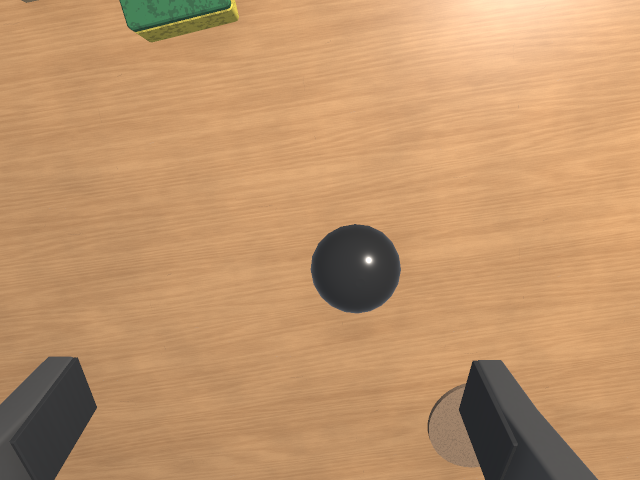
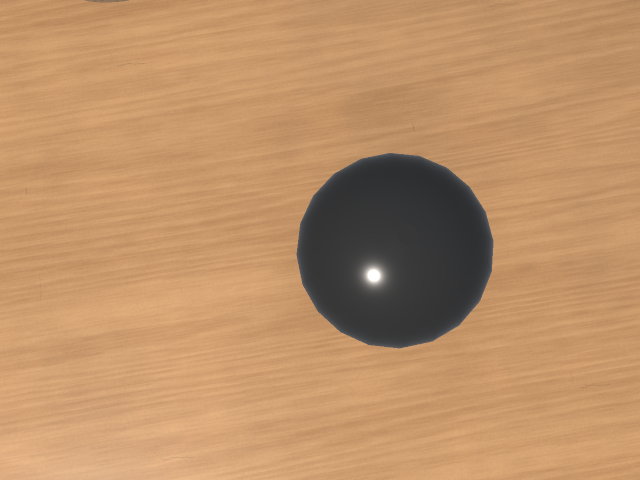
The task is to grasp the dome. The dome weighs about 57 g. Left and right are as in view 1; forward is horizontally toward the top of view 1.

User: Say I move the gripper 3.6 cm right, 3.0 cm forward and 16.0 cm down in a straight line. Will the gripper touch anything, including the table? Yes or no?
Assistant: No
